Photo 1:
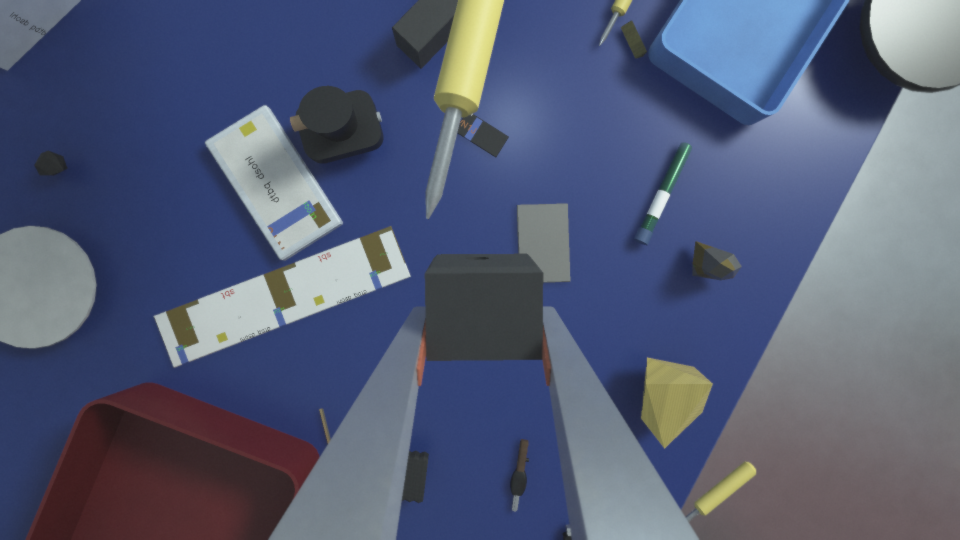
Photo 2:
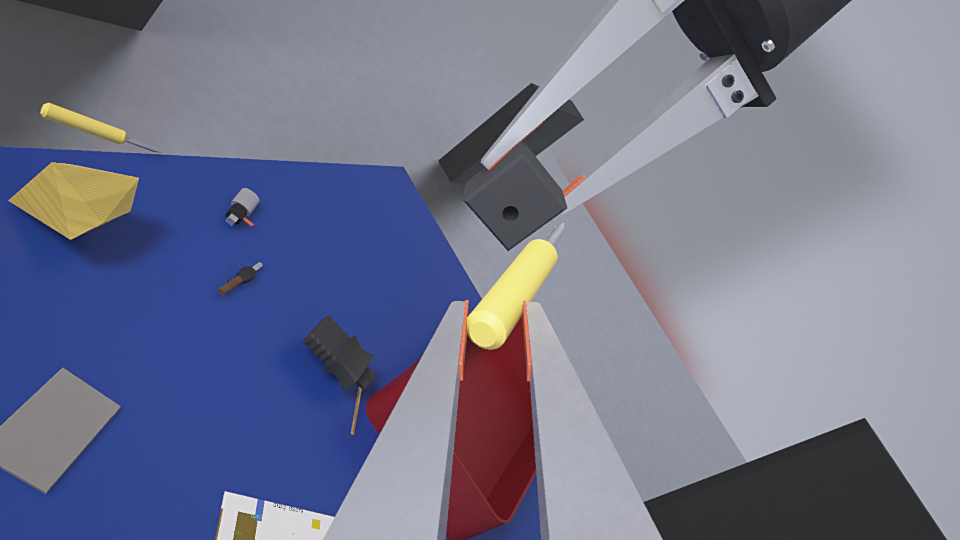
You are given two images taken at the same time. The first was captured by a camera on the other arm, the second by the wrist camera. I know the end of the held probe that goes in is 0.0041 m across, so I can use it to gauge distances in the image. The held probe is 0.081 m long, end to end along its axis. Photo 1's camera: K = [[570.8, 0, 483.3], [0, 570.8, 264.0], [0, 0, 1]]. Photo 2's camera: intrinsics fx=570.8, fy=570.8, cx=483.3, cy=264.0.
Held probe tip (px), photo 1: [427, 218]
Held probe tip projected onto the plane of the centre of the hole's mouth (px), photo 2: [560, 212]
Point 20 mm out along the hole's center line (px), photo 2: [511, 233]
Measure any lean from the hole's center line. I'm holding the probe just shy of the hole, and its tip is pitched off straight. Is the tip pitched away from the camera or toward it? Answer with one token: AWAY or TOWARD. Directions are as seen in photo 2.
AWAY
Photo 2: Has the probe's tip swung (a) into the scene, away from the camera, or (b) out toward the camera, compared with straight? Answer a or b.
a
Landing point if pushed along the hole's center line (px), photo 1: [428, 266]
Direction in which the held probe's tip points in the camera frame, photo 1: [-0.22, 0.97, -0.14]
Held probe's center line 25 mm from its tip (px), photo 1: [451, 122]
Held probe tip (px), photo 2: [563, 223]
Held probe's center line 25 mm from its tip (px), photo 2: [544, 249]
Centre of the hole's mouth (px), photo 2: [510, 213]
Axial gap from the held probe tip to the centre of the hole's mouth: 12 mm
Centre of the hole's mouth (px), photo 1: [477, 258]
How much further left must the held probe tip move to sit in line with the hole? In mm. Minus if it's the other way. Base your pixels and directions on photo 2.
19
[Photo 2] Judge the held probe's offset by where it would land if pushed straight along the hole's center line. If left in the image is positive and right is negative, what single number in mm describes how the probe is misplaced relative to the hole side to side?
-19 mm
